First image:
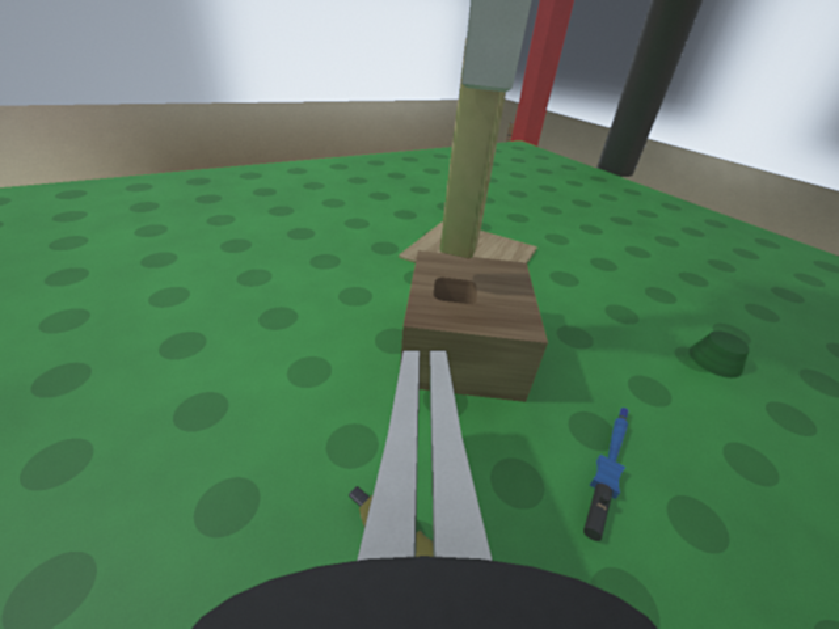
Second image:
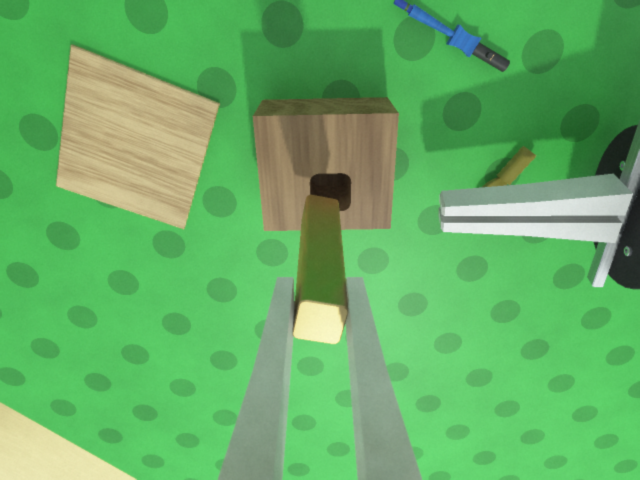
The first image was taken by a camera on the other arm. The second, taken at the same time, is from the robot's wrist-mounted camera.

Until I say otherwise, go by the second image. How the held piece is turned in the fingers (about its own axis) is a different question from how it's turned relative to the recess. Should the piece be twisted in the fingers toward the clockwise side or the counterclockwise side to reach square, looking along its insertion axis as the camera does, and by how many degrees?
the counterclockwise side, 11.6 degrees
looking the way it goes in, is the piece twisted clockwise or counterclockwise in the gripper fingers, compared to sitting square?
clockwise
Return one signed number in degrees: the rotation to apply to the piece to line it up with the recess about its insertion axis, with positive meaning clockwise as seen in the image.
-12.7
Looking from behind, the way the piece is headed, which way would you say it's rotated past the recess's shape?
Clockwise.
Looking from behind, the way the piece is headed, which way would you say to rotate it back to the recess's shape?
Counterclockwise.
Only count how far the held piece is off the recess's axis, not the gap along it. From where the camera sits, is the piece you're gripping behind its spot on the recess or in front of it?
Behind
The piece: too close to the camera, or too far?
Too far
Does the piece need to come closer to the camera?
Yes.
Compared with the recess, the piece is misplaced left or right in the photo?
Left
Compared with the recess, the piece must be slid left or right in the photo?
Right
